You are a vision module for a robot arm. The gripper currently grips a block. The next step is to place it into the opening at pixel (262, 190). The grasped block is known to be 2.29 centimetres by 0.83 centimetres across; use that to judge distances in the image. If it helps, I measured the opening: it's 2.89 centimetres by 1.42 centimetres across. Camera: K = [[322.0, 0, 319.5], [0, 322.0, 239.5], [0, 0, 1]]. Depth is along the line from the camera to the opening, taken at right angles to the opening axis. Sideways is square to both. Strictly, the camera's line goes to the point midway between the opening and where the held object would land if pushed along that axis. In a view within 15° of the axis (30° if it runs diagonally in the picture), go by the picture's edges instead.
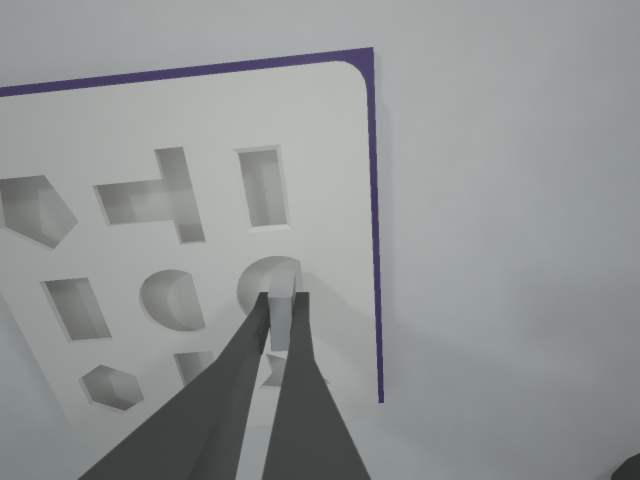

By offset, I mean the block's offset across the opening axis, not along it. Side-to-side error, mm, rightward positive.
21.2 mm
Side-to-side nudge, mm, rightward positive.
-21.2 mm
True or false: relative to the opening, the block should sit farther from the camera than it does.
False
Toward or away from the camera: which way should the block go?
Toward the camera
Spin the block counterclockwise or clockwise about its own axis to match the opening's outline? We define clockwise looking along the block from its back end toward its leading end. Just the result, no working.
counterclockwise
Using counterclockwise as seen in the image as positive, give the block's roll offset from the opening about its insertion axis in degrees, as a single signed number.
-5
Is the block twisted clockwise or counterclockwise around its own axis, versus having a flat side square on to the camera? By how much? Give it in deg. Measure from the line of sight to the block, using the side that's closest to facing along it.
counterclockwise, 9°
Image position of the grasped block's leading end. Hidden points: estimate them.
[285, 295]
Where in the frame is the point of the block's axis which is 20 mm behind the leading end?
[281, 325]
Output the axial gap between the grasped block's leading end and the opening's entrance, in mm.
7.5 mm
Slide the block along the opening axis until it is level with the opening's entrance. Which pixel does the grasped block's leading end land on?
[287, 285]
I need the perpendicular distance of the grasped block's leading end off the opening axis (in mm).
41.6 mm
